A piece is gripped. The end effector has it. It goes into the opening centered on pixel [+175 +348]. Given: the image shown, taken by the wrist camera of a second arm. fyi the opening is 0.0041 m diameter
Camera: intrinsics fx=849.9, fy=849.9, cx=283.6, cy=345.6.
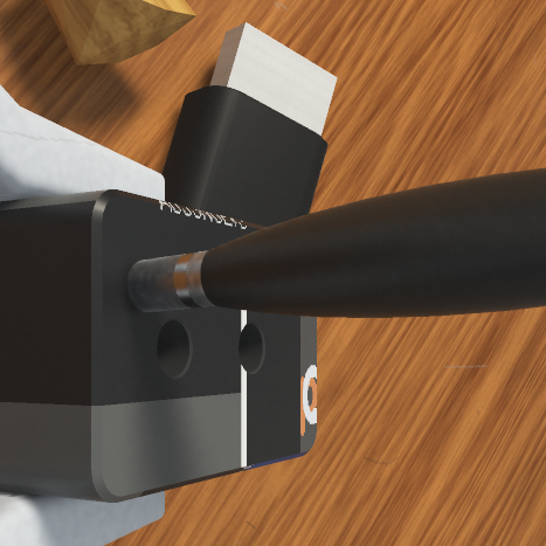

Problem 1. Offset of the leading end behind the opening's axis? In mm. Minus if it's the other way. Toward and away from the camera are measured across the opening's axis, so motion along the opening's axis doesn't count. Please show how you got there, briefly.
Leading end at [144, 286], opening at [175, 348]
Gap along the axis ≈ 0.3 mm
Pushed straight in, it lands at [140, 286]
Its miss has a component of 33.3 px toward the viewer
Scale that way ≈ 8.53 px/mm
Offset = 33.3 / 8.53 = 3.9 mm
So: -3.9
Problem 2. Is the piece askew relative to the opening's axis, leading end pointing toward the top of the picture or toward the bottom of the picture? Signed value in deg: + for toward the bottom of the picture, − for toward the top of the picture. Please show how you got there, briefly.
Leading end at [144, 286]
20 mm back along its center line: [411, 254]
If it were straight, that would be at [424, 274]
The difference has a component of 19.5 px toward the top of the picture
At about 17.8 px/mm, that's 19.5 / 17.8 = 1.1 mm
Its rear end leans asin(1.1 / 20) = 3° that way, so its leading end points toward the bottom of the picture
So: +3
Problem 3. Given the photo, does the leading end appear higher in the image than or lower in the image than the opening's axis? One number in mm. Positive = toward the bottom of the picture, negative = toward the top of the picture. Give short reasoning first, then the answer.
Leading end at [144, 286], opening at [175, 348]
Gap along the axis ≈ 0.3 mm
Pushed straight in, it lands at [140, 286]
Its miss has a component of 62.2 px toward the top of the picture
Scale that way ≈ 14.15 px/mm
Offset = 62.2 / 14.15 = 4.4 mm
So: -4.4
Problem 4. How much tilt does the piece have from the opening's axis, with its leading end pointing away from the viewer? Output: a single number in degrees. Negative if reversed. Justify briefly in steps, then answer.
Leading end at [144, 286]
20 mm back along its center line: [411, 254]
If it were straight, that would be at [424, 274]
The difference has a component of 11.2 px toward the viewer
At about 5.99 px/mm, that's 11.2 / 5.99 = 1.9 mm
Its rear end leans asin(1.9 / 20) = 5° that way, so its leading end points away from the viewer
So: +5
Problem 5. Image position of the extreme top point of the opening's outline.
[174, 320]
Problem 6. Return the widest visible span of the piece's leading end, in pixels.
53 px
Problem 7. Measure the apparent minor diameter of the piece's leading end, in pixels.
36 px
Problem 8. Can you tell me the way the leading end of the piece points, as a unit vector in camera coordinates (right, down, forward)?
[-0.83, 0.05, 0.56]
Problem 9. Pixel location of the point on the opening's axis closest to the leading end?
[179, 348]
